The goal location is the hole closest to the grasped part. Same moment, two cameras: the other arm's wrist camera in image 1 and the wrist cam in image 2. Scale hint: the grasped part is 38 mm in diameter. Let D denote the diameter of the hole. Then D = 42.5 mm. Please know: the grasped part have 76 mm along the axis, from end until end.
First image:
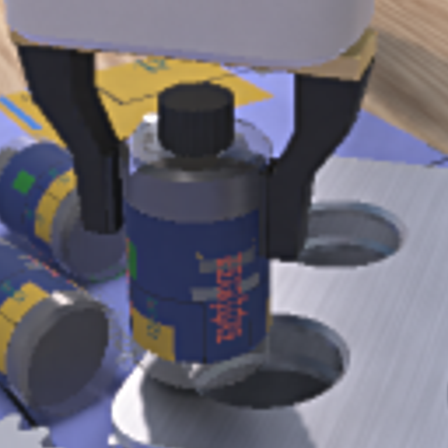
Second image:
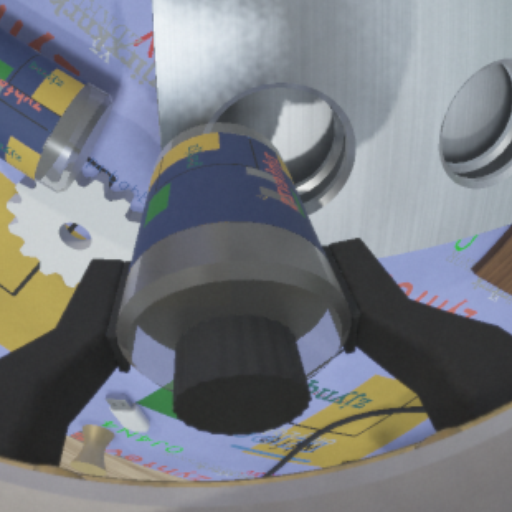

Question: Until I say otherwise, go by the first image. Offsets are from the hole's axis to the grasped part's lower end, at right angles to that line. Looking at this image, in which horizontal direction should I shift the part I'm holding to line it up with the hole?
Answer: To the right.
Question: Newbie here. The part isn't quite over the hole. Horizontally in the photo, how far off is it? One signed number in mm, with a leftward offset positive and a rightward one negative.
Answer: +17.8 mm
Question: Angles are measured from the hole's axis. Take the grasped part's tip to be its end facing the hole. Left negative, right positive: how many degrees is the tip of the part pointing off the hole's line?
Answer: -3°
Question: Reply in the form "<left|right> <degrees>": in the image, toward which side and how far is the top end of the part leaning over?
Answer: right 3
